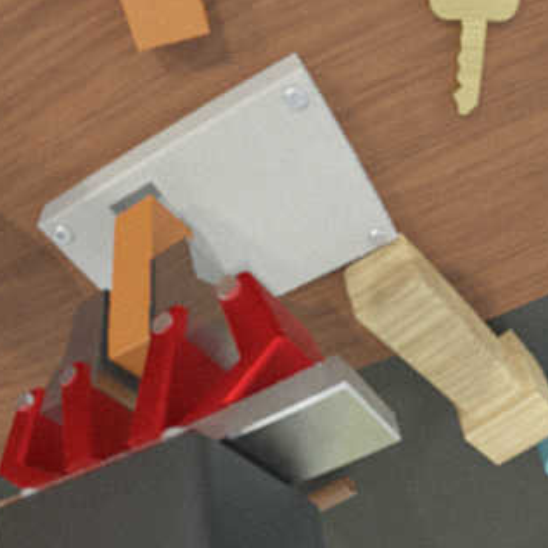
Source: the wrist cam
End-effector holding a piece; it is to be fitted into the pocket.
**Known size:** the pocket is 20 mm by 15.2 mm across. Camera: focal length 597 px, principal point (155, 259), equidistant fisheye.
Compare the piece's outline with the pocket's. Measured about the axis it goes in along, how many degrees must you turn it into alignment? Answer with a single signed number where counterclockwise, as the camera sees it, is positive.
-4 degrees
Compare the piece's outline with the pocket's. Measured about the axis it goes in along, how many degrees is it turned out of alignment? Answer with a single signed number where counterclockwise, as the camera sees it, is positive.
+4 degrees
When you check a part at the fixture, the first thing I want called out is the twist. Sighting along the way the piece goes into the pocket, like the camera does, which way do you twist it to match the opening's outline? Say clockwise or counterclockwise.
clockwise
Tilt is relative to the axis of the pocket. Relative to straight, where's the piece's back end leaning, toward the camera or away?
It's leaning away from the camera.
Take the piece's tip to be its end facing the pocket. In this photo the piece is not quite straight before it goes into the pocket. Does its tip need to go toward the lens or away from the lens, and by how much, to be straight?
Away from the lens, 7°
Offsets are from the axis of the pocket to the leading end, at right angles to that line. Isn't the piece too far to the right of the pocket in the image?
Yes
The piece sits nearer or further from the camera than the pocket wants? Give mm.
Nearer, 3.9 mm.
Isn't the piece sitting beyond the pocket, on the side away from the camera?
No
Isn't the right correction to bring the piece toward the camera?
No
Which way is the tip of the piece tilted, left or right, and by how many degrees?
Left, 5 degrees
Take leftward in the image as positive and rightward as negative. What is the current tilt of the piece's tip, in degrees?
5°
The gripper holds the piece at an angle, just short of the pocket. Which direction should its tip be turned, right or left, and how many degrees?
Right, 5 degrees
